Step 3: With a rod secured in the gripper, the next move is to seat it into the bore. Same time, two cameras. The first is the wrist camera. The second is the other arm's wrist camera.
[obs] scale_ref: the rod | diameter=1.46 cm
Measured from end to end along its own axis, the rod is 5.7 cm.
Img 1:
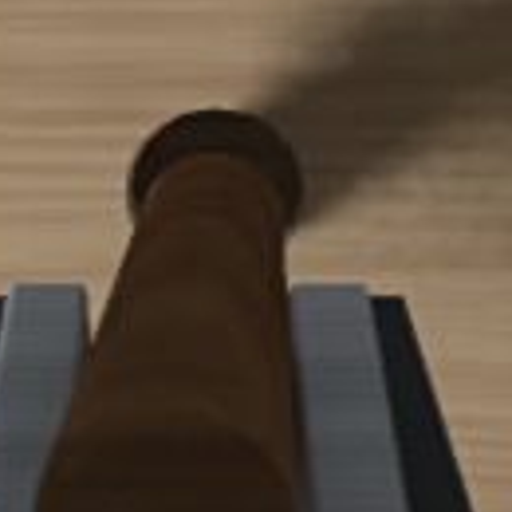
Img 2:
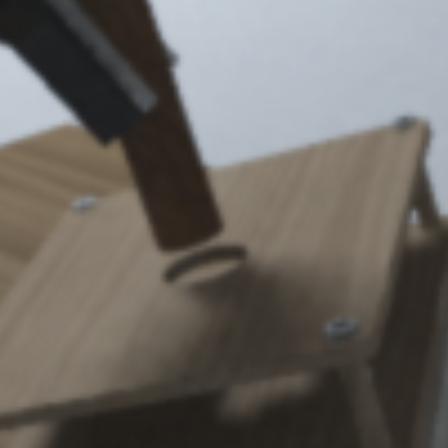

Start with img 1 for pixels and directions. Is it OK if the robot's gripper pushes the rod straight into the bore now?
Yes. It's lined up and straight, so push it straight in.
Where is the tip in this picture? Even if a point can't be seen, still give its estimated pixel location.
(212, 222)
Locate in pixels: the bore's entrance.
(215, 194)
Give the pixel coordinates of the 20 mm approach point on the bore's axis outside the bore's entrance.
(204, 253)
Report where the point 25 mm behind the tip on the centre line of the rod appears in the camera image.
(198, 311)
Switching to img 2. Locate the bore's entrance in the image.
(204, 263)
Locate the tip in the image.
(190, 237)
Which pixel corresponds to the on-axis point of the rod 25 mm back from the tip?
(153, 126)
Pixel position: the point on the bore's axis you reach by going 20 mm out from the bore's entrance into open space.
(176, 176)
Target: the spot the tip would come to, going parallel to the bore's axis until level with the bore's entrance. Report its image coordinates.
(199, 264)
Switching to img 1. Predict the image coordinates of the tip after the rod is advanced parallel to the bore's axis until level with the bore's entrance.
(215, 204)
